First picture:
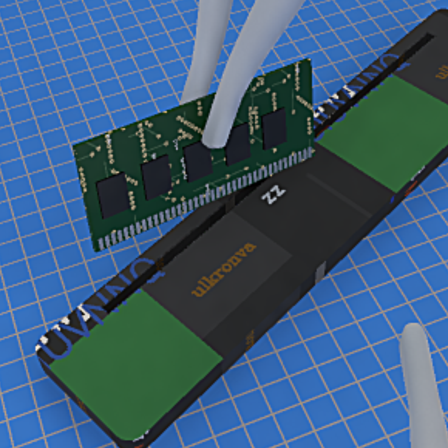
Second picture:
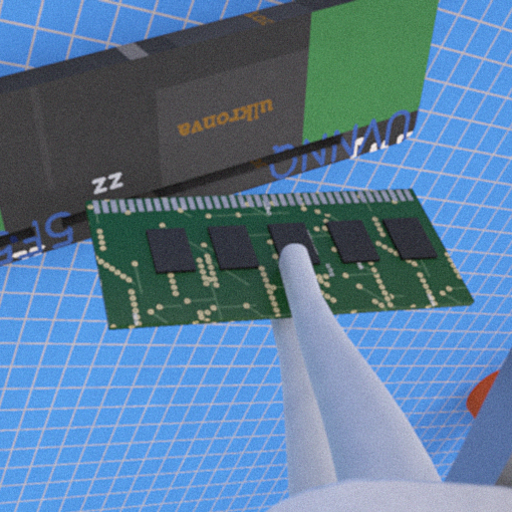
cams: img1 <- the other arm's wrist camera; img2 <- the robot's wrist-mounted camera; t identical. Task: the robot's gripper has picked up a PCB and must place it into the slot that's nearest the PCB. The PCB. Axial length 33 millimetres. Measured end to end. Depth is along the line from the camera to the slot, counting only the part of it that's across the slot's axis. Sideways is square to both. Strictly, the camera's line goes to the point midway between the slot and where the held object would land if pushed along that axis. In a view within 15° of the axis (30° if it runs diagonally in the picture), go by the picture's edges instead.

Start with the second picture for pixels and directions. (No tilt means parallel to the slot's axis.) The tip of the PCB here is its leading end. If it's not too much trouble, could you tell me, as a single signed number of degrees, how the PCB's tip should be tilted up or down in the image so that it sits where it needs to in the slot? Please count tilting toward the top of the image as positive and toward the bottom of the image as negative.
-20°
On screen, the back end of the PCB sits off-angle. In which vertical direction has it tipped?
Down
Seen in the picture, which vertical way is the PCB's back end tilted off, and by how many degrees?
Down, 20°
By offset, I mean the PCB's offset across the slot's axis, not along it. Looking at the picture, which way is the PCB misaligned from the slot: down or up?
Up
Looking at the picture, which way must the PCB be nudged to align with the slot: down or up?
Down
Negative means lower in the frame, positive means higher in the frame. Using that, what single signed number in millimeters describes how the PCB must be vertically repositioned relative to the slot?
-5 mm
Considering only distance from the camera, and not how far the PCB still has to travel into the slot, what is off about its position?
It is too close to the camera
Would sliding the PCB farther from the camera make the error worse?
No
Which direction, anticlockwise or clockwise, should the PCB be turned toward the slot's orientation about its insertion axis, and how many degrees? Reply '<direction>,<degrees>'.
anticlockwise,9
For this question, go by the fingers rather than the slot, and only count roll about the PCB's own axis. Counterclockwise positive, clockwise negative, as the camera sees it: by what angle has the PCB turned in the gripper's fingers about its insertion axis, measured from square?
-2°
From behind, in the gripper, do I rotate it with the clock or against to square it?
against
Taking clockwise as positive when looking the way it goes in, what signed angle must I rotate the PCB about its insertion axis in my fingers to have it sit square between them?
-2°
